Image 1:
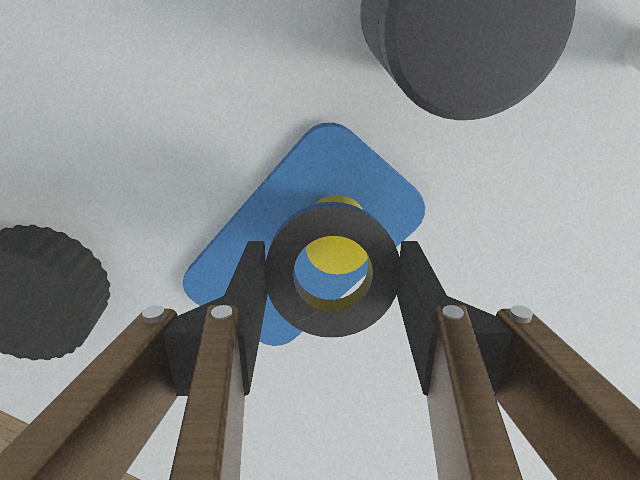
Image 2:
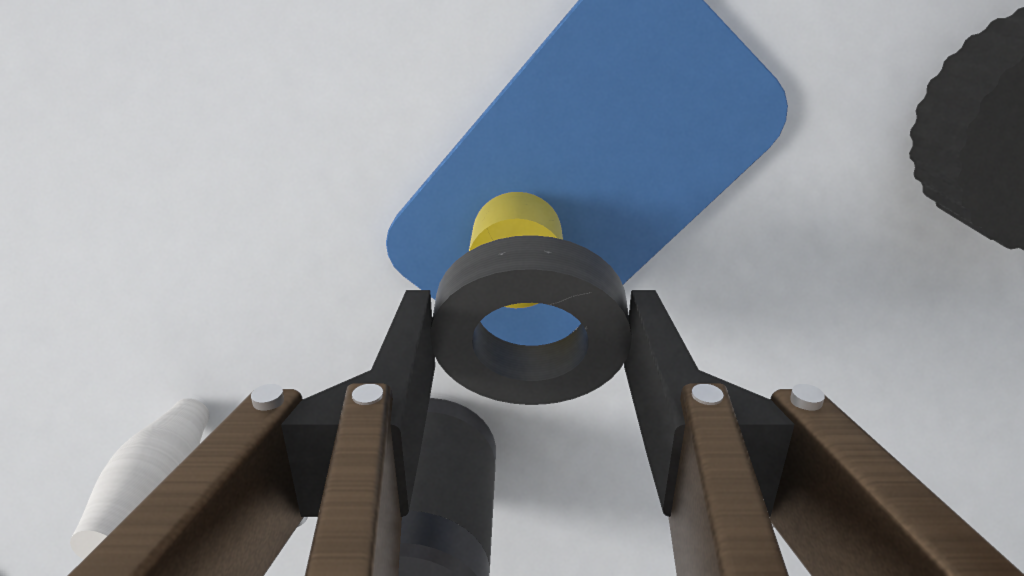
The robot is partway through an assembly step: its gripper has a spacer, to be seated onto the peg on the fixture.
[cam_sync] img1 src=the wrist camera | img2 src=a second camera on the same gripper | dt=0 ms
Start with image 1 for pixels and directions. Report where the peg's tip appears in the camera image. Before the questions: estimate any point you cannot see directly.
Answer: (338, 247)
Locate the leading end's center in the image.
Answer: (331, 264)
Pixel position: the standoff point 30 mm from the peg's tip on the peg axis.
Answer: (343, 299)
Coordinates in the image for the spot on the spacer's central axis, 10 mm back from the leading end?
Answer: (333, 274)
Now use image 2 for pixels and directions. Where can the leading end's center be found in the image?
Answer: (530, 308)
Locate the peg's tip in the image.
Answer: (516, 264)
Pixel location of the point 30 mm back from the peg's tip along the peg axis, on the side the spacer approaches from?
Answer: (515, 329)
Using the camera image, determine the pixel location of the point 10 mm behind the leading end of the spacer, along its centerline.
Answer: (530, 343)
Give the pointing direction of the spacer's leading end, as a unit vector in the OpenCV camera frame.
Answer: [0.03, -0.69, 0.73]
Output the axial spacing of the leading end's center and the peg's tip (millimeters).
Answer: 15.8
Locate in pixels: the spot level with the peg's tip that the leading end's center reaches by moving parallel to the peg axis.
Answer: (530, 276)
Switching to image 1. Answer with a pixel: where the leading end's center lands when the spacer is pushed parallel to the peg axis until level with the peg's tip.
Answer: (329, 239)
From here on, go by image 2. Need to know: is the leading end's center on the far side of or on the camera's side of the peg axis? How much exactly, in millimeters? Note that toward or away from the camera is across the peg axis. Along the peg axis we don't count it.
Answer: 3.1 mm to the far side
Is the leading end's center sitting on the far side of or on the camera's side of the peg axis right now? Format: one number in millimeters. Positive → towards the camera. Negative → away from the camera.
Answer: -3.1
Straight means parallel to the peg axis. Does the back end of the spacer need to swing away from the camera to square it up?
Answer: No
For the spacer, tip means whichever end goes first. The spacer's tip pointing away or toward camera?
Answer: toward
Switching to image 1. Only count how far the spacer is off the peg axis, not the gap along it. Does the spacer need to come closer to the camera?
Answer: No.
